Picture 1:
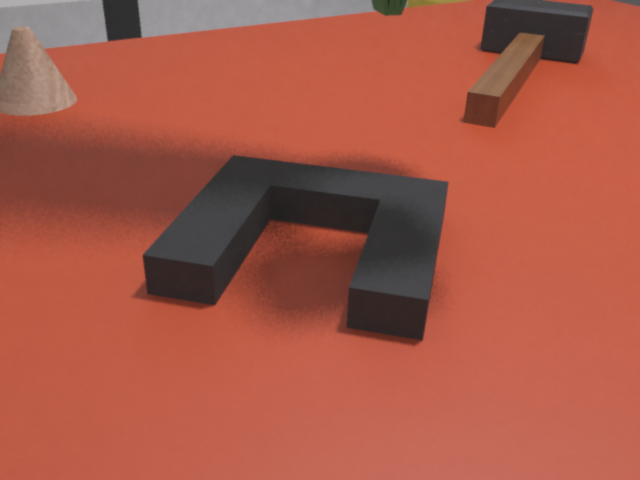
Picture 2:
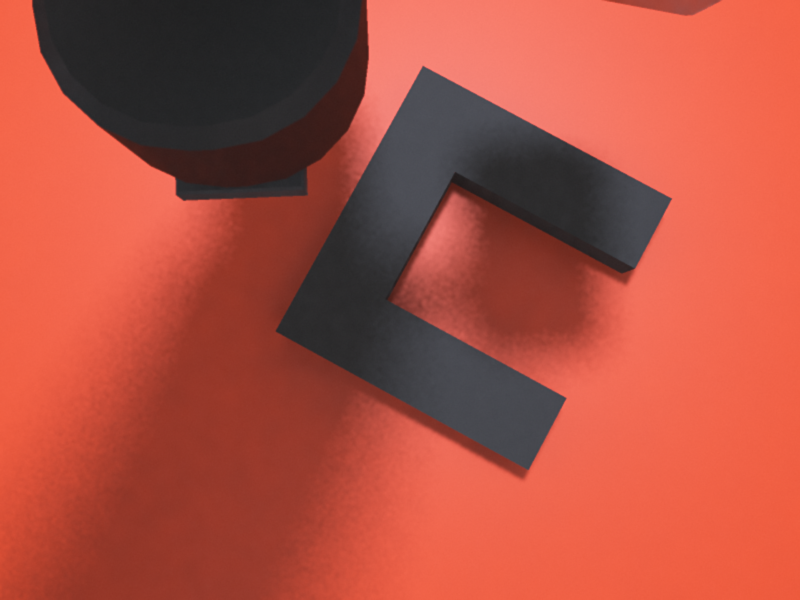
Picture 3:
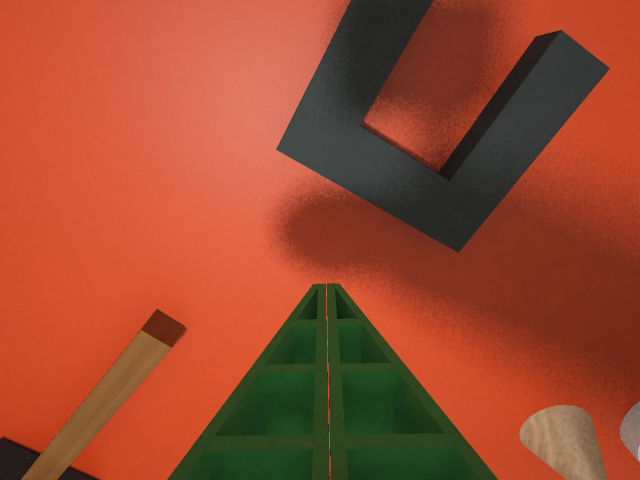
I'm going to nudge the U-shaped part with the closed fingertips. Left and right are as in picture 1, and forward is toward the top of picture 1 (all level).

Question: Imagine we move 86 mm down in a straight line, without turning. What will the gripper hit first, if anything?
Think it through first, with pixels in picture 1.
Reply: Path of the gripper's tip: (387, 12) to (375, 175)
Height above the table: 94 mm to 8 mm
Nothing is in the way.
Answer: Nothing
